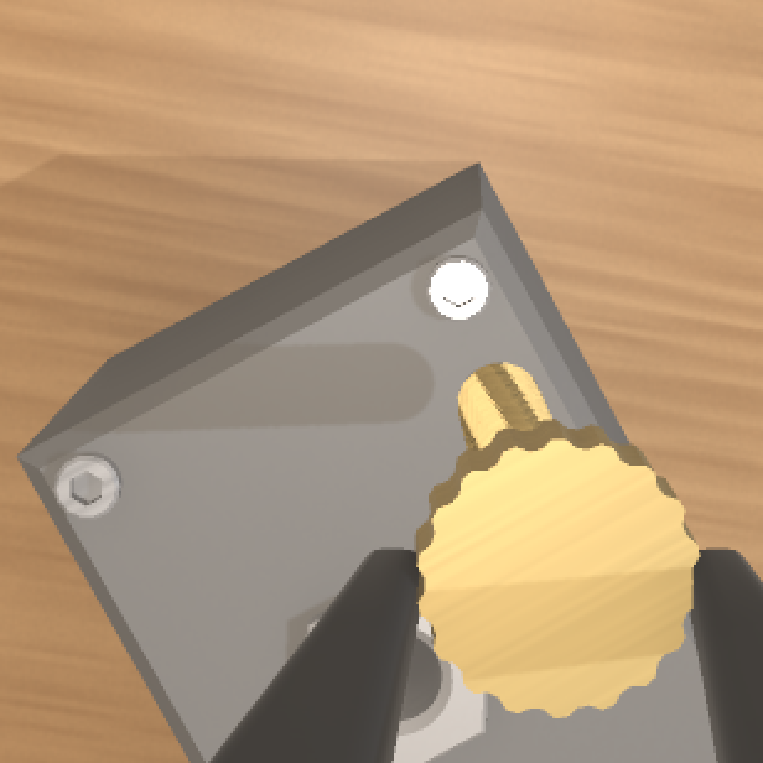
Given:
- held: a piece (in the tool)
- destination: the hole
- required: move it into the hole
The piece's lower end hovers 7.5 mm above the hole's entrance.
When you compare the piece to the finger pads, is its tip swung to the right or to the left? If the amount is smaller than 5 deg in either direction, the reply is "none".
Left
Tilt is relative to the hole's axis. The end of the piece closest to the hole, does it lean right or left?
It leans left.
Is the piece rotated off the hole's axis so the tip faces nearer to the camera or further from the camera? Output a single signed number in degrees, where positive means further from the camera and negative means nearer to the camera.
-0.9
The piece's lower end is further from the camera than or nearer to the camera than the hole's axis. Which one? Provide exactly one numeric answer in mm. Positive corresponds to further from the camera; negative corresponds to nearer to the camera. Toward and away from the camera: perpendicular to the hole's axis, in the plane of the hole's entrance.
-29
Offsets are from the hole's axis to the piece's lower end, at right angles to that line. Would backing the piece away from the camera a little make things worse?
No
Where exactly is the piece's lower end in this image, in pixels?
(499, 402)
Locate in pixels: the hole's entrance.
(396, 680)
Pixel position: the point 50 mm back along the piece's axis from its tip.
(556, 569)
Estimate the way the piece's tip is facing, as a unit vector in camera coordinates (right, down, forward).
[-0.11, -0.10, 0.99]
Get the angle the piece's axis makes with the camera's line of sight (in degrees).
13.8 deg
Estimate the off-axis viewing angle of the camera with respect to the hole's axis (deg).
19.6 deg
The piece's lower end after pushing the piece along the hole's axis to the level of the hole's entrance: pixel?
(497, 386)
